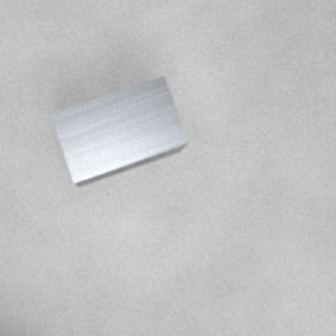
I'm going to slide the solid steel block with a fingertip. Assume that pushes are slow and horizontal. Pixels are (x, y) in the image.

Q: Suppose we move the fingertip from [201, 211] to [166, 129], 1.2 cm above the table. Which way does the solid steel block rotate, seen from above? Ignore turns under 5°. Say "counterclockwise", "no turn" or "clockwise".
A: counterclockwise
